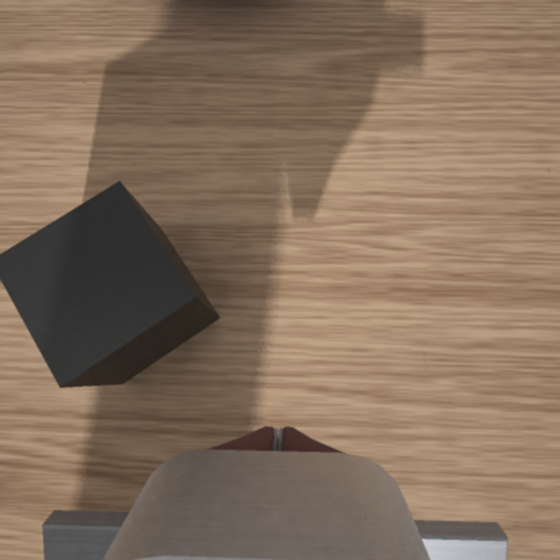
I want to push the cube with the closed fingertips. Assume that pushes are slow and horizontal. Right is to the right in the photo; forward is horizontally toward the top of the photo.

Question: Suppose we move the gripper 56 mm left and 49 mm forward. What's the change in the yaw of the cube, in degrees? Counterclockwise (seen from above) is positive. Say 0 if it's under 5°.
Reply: 0
